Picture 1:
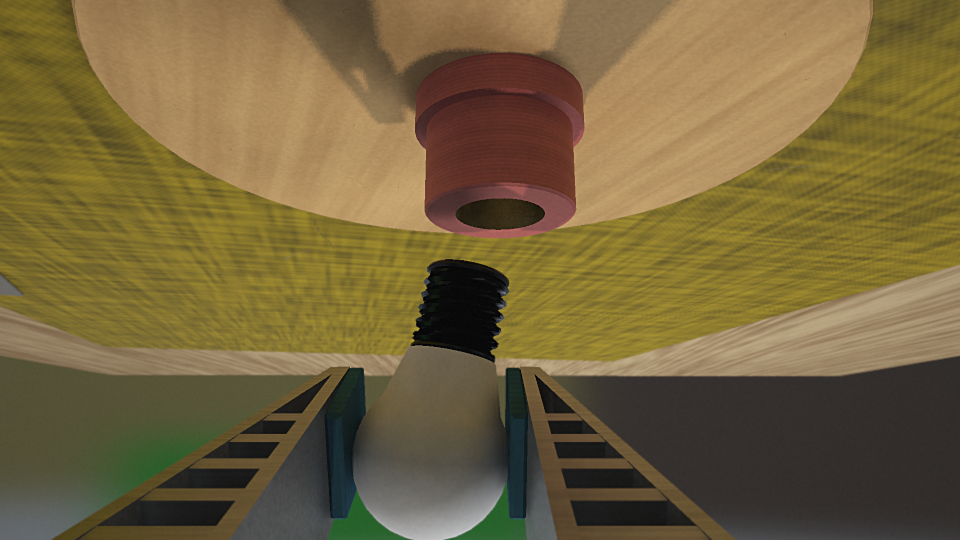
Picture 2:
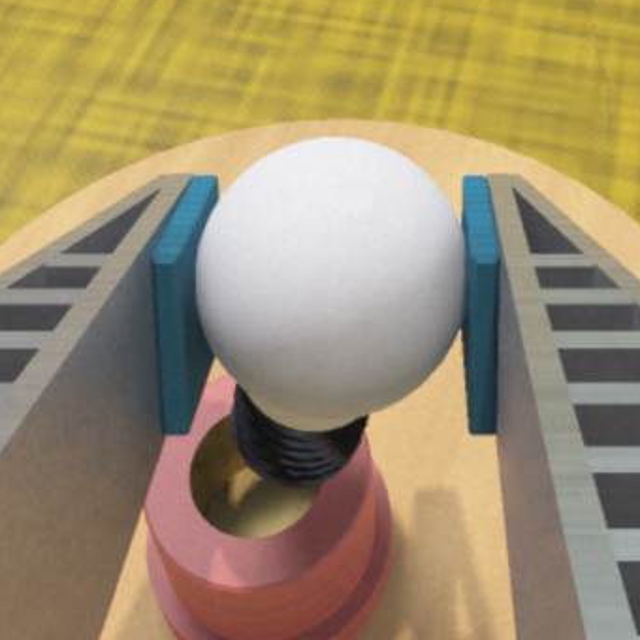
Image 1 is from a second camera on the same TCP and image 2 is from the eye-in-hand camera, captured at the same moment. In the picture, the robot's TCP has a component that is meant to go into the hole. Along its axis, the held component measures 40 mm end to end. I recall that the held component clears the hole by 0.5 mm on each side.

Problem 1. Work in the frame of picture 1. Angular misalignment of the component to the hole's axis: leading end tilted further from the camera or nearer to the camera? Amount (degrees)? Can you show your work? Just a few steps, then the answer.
If it were straight, the component would be seen about 75° from end-on
It's seen about 73° from end-on
Its back end leans 75 - 73 = 2° nearer to the camera, so its leading end points further from the camera
Answer: 2 deg further
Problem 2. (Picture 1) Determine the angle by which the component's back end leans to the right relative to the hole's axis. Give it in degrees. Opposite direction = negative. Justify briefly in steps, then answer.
Leading end at (469, 273)
30 mm back along its center line: (430, 462)
If it were straight, that would be at (468, 466)
The difference has a component of 37.6 px to the left
At about 6.7 px/mm, that's 37.6 / 6.7 = 5.6 mm
Its back end leans asin(5.6 / 30) = 11° that way, so its leading end points to the right
Answer: -11
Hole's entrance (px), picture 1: (500, 215)
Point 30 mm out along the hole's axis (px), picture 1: (501, 397)
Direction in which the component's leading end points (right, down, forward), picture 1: [0.19, -0.94, 0.30]
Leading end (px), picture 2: (296, 423)
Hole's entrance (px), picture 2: (257, 468)
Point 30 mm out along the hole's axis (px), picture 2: (224, 317)
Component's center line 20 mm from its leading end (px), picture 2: (320, 327)
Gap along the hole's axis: 10.1 mm
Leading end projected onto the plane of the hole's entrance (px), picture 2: (303, 468)
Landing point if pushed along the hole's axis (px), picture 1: (469, 215)
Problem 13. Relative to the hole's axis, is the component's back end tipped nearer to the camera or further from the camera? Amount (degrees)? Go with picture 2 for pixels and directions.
5 deg nearer
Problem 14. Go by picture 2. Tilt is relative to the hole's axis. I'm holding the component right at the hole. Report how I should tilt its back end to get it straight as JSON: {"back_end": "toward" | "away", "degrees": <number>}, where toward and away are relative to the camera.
{"back_end": "away", "degrees": 5}
